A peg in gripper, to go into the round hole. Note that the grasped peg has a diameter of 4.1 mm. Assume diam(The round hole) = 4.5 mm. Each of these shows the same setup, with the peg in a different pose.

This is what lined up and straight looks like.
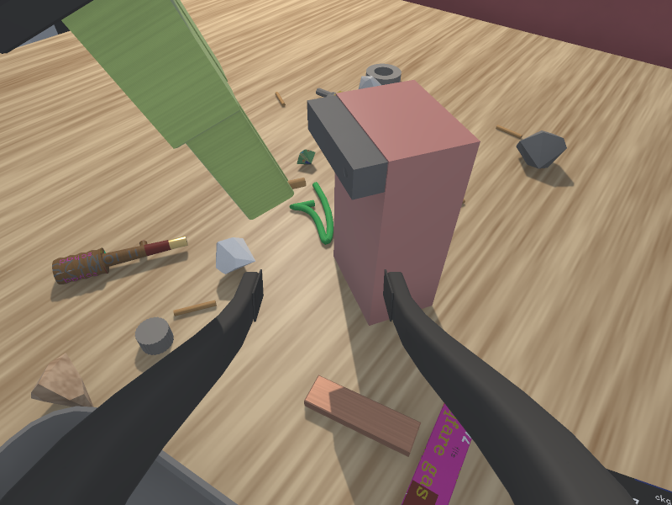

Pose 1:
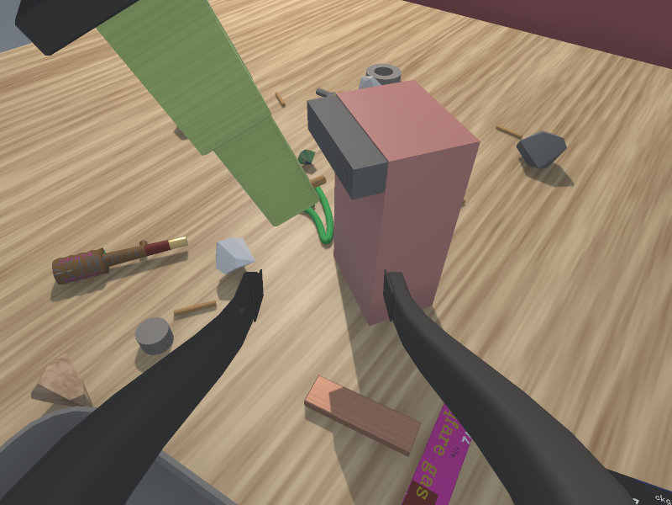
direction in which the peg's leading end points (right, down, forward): [0.81, -0.42, 0.41]

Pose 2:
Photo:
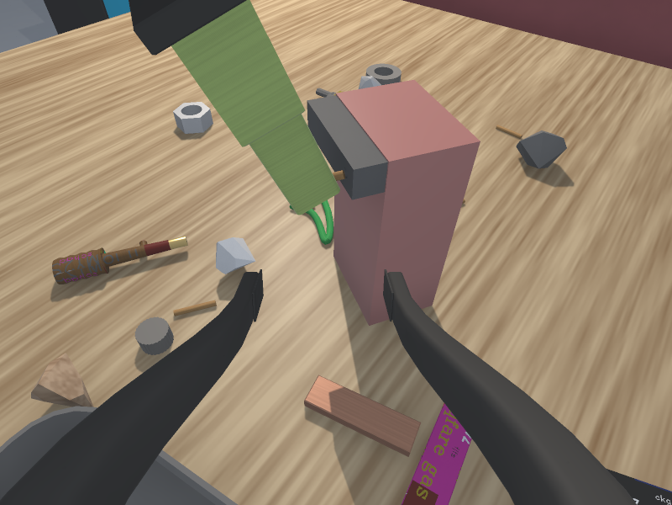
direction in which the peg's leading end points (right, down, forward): [0.95, -0.18, -0.25]

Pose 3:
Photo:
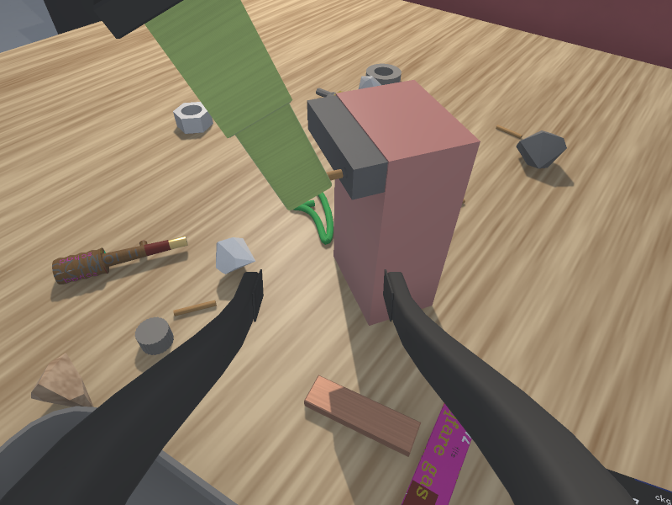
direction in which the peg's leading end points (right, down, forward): [0.94, -0.25, 0.25]

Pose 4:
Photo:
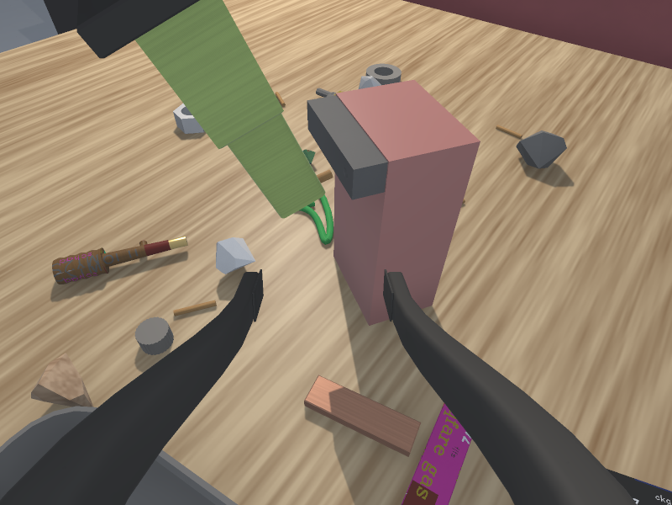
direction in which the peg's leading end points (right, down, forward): [0.88, -0.43, 0.19]

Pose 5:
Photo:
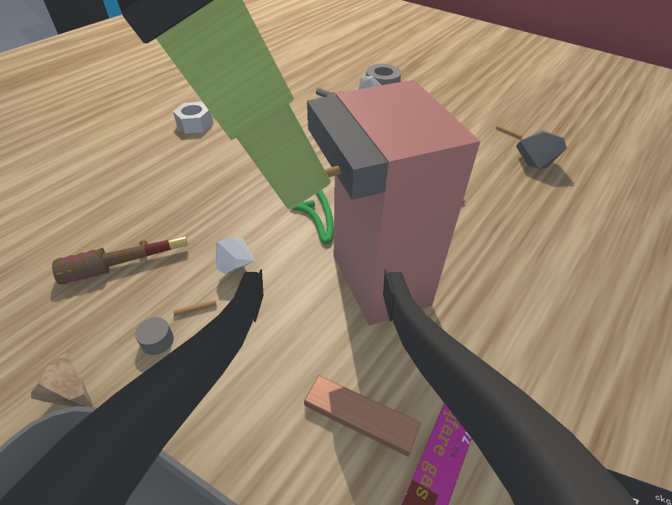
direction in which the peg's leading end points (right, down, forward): [0.91, -0.31, 0.29]

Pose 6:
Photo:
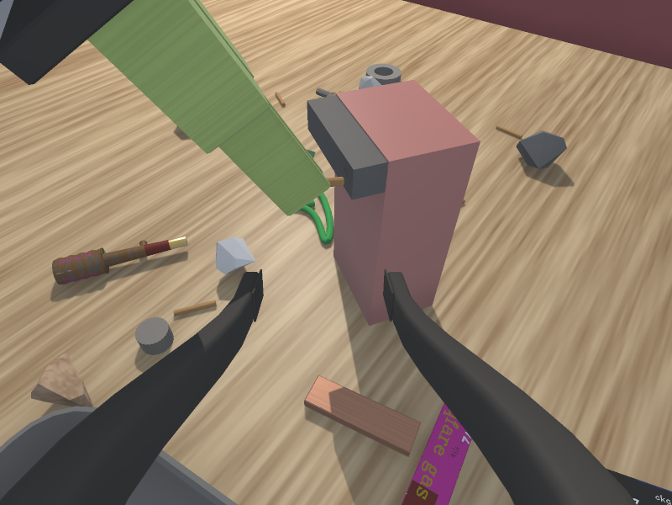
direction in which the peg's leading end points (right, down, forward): [0.91, -0.12, 0.40]

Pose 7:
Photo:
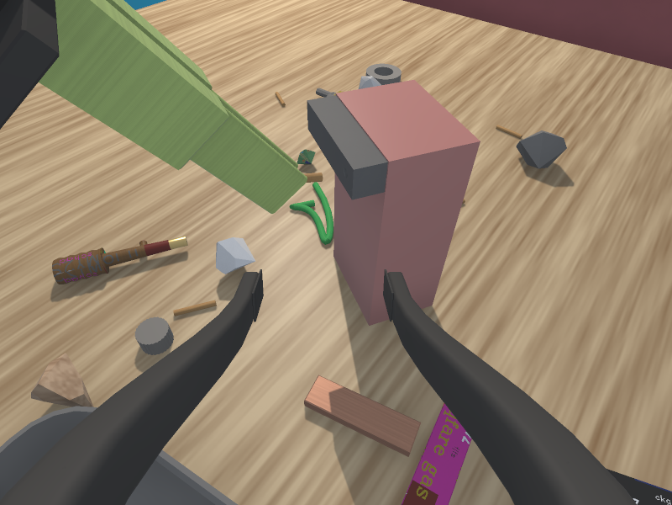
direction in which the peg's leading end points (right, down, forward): [0.96, -0.12, 0.26]
